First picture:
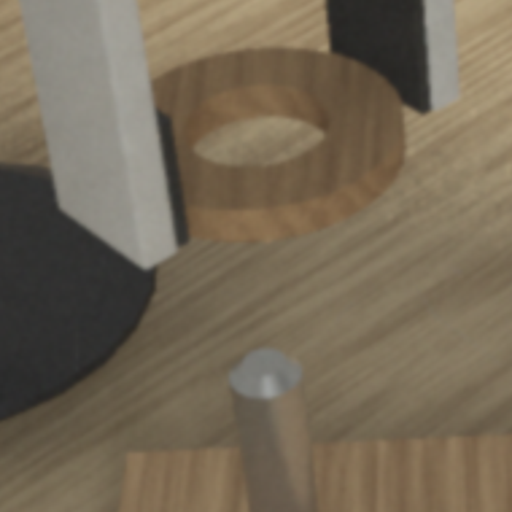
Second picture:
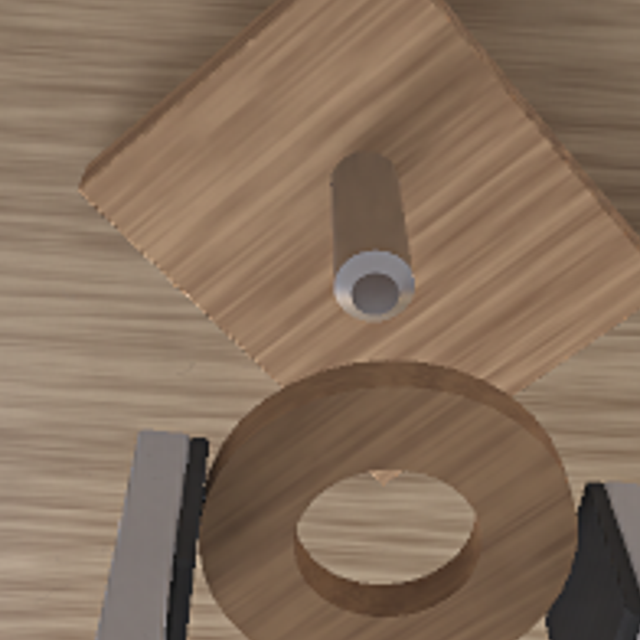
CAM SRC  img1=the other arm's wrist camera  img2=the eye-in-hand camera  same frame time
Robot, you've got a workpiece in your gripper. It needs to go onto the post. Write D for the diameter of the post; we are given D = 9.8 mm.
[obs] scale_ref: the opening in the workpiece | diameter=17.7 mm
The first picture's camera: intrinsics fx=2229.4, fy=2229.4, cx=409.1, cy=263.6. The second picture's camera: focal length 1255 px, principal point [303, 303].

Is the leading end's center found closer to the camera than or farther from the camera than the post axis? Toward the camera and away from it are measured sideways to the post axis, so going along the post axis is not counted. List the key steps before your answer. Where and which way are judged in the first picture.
The first picture: leading end at [260, 157], post at [264, 362]
The second picture: leading end at [384, 514], post at [375, 294]
Let g be the gap along the axis, d the offset away from the first picture's camera, and s the offset to the right in the first picture
s ≈ 3.0 mm
In the first picture it looks 24.8 mm out along the axis: 0.77 g + 0.63 d = 24.8
In the second picture it looks 21.4 mm out along the axis: 0.48 g - 0.59 d + 0.65 s = 21.4
Solving: g = 35.5 mm, d = -4.1 mm
Final answer: Closer
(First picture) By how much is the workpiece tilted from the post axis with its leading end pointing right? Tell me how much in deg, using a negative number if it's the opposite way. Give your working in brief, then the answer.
Leading end at [260, 157]
10 mm back along its center line: [252, 87]
If it were straight, that would be at [251, 87]
The difference has a component of 0.7 px right
At about 8.42 px/mm, that's 0.7 / 8.42 = 0.1 mm
Its tail end leans asin(0.1 / 10) = 1° that way, so its leading end points left
Final answer: -1
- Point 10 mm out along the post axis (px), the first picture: [256, 303]
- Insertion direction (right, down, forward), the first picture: [0.06, 0.79, 0.61]
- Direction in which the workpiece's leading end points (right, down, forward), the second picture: [-0.01, -0.48, 0.88]
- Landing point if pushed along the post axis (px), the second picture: [369, 331]
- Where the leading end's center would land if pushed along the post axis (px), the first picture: [288, 379]
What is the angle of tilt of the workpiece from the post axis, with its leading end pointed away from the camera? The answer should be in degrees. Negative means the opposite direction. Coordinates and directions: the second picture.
0
